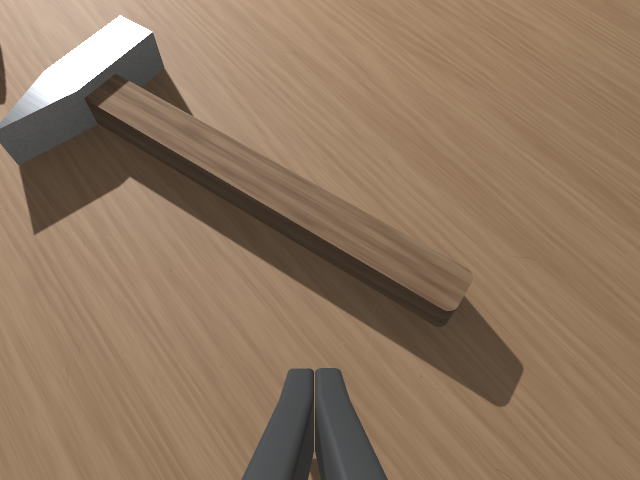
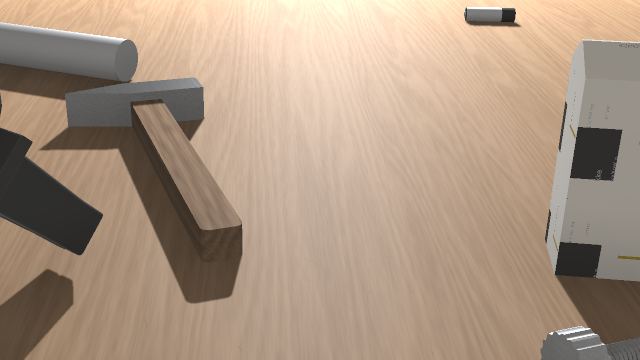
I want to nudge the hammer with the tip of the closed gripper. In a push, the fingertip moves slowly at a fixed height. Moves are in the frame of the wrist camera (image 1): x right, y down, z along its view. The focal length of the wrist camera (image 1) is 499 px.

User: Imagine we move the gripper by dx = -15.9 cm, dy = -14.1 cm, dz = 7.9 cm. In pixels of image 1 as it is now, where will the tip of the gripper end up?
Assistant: (5, 71)

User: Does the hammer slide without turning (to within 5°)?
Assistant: No.
